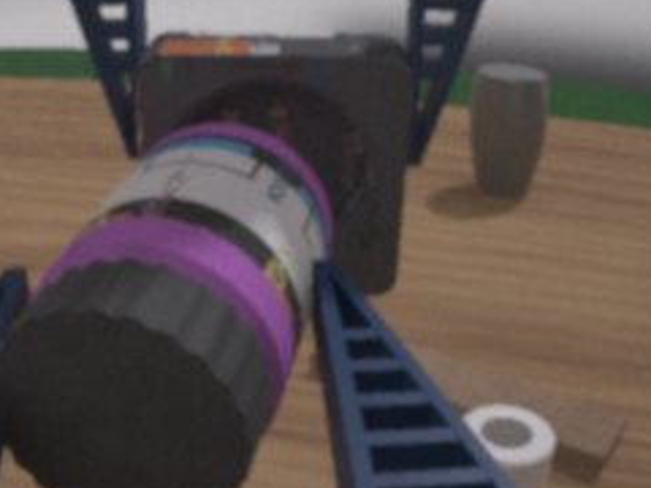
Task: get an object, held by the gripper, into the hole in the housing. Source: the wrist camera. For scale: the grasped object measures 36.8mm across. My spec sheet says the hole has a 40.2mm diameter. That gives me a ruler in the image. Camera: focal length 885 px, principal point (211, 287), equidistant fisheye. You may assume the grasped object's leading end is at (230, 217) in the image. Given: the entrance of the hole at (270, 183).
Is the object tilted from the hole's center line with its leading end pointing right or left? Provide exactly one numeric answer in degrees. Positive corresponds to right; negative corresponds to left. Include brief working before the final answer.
Leading end at (230, 217)
50 mm back along its center line: (136, 386)
If it were straight, that would be at (196, 399)
The difference has a component of 61.6 px left
At about 7.72 px/mm, that's 61.6 / 7.72 = 8.0 mm
Its rear end leans asin(8.0 / 50) = 9° that way, so its leading end points right
Final answer: 9
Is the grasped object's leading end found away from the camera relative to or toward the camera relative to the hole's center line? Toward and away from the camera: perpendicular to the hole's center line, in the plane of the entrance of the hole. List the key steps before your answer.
Leading end at (230, 217), hole at (270, 183)
Gap along the axis ≈ 20.8 mm
Pushed straight in, it lands at (239, 168)
Its miss has a component of 10.2 px toward the camera
Scale that way ≈ 4.57 px/mm
Offset = 10.2 / 4.57 = 2.2 mm
Final answer: Toward
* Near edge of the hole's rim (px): (284, 88)
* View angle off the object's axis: 30°
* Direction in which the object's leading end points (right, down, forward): [0.26, -0.50, 0.82]
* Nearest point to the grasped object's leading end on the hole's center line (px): (265, 233)
